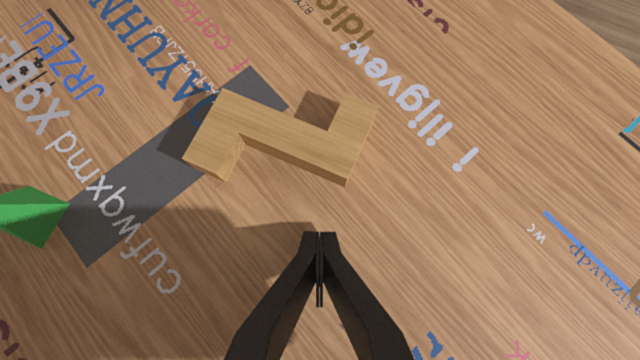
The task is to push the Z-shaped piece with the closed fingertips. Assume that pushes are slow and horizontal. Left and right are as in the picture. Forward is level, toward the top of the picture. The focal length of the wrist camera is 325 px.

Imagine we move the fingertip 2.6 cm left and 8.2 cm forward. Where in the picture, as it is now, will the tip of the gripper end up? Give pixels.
(277, 111)

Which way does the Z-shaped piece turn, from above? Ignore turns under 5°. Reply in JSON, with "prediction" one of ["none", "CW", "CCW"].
{"prediction": "CCW"}
